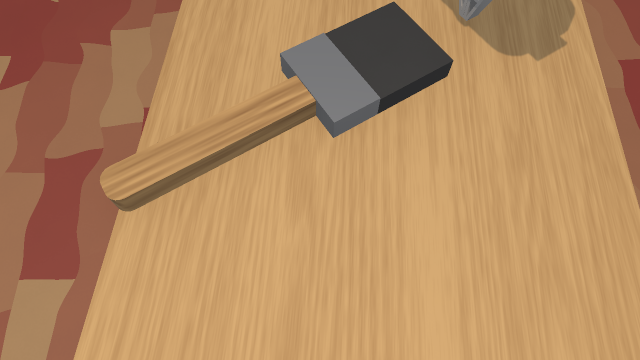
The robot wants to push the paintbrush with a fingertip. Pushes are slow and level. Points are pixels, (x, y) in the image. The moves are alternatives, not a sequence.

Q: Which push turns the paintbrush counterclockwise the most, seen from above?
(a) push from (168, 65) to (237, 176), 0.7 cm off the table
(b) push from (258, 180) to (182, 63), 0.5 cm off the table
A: (a)

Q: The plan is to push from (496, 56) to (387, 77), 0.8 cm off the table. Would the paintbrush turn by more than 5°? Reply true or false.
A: false

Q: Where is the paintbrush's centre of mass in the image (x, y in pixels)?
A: (311, 92)

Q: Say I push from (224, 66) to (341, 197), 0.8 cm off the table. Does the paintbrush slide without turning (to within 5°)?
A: No

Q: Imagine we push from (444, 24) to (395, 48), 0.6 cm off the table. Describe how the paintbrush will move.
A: It slides along with almost no turn.

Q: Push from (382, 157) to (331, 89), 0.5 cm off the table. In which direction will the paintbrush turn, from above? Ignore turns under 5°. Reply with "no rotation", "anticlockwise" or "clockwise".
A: anticlockwise

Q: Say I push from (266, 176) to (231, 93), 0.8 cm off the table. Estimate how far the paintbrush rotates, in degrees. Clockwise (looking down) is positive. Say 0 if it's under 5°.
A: 21

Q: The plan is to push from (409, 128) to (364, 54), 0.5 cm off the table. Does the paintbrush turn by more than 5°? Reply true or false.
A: true

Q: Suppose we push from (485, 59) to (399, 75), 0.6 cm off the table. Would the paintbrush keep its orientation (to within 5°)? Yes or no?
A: Yes
